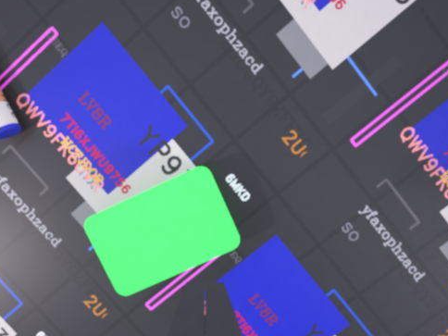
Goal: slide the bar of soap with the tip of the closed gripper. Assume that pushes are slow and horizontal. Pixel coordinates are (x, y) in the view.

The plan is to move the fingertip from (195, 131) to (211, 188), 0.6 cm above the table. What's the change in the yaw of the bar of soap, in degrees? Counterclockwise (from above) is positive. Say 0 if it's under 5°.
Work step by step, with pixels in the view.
In the view, it goes mostly down.
The center of mass is at (164, 229).
The push's line passes right of the center of mass.
Pushing down, right of the center of mass, turns it clockwise.
Answer: -23
